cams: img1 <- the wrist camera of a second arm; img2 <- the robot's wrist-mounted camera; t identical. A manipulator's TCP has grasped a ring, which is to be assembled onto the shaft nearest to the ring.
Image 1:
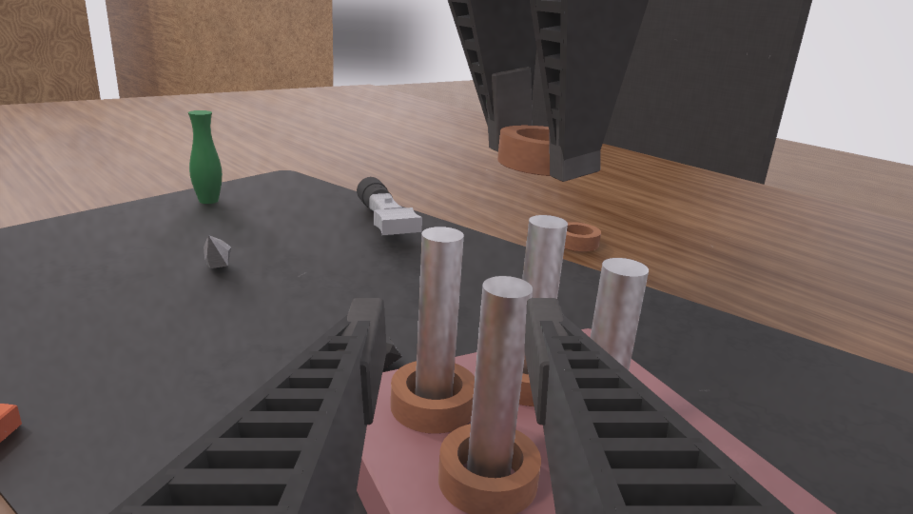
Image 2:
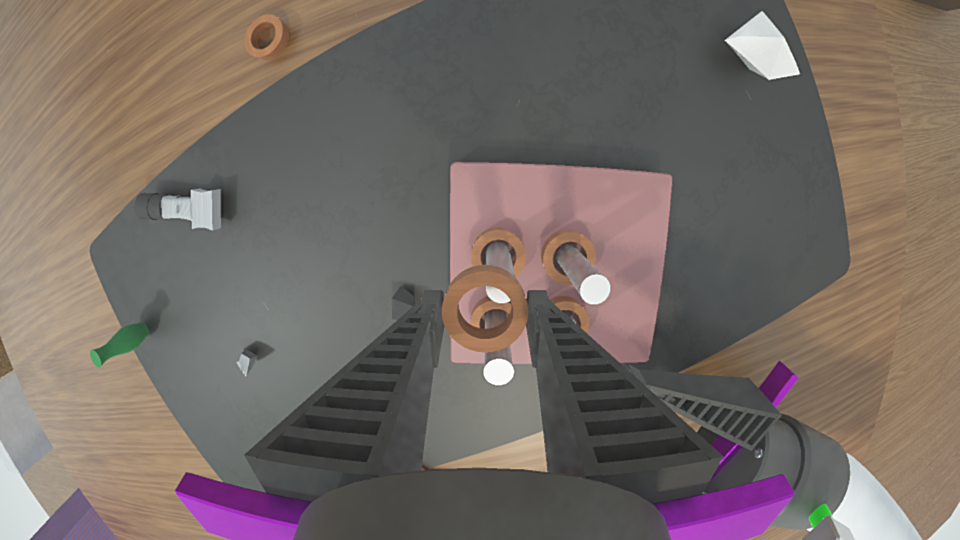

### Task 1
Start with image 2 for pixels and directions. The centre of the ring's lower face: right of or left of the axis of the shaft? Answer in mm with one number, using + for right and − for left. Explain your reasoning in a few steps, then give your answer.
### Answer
Leading end at (485, 304), shaft at (501, 288)
Gap along the axis ≈ 16.4 mm
Pushed straight on, it lands at (485, 289)
Its miss has a component of 16.5 px left
Scale that way ≈ 2.68 px/mm
Offset = 16.5 / 2.68 = 6.2 mm
=> -6.2
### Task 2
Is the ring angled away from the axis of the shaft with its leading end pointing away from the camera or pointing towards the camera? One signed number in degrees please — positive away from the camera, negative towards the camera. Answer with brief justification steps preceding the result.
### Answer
If it were straight, the ring would be seen about 20° from end-on
It's seen about 19° from end-on
Its back end leans 20 - 19 = 1° towards the camera, so its leading end points away from the camera
=> +1
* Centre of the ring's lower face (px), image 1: (541, 164)
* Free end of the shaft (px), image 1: (548, 221)
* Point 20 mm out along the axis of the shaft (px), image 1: (556, 157)
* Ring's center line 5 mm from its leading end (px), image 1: (543, 148)
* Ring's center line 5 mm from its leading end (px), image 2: (485, 309)
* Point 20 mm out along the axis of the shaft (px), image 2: (504, 306)
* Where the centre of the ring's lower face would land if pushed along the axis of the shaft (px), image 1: (535, 215)
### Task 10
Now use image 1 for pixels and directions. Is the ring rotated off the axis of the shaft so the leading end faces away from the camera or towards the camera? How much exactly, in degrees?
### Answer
Towards, 1°
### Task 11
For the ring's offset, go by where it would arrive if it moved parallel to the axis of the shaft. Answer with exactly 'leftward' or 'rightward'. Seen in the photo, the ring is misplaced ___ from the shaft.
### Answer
leftward
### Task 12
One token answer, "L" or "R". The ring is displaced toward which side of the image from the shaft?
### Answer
L
